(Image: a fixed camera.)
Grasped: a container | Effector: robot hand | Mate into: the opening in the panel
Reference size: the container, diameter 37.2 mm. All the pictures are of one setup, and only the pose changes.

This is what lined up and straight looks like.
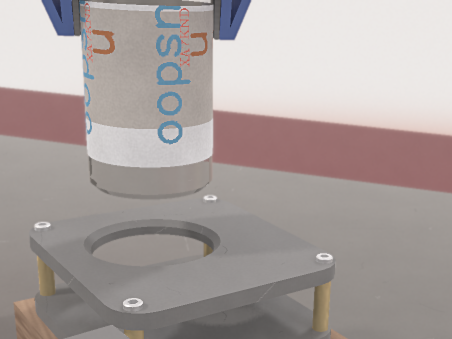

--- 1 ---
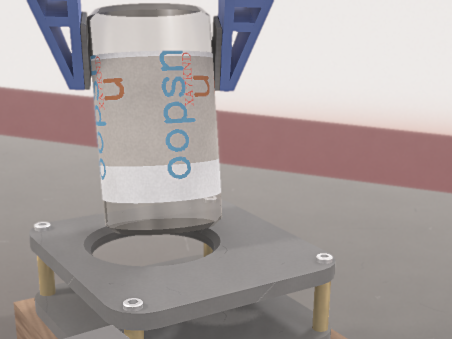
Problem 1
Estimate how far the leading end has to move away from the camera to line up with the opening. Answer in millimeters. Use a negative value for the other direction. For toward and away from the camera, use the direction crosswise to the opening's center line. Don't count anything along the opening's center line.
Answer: -4.5
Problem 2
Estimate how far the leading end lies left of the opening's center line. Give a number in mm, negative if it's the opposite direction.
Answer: -3.8
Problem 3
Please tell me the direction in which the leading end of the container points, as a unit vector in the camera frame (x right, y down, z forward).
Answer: [0.04, 0.98, 0.18]

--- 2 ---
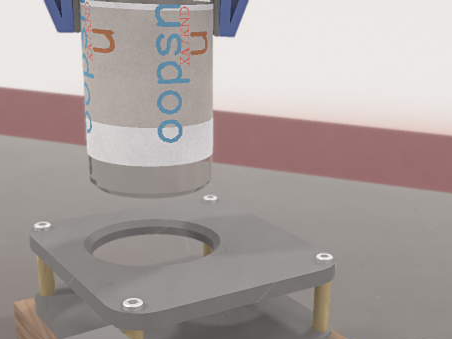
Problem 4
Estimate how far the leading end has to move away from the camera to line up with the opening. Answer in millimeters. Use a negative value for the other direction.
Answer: 0.0
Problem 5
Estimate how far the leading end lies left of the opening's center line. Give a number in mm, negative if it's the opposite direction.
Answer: 0.0
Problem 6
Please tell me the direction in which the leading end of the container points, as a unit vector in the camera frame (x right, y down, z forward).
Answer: [-0.05, 0.94, 0.34]

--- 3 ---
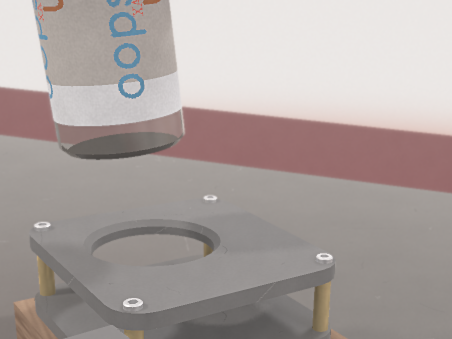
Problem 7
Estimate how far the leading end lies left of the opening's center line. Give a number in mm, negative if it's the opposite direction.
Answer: 8.0
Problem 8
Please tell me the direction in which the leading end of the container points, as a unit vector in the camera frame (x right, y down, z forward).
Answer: [0.06, 0.93, 0.36]
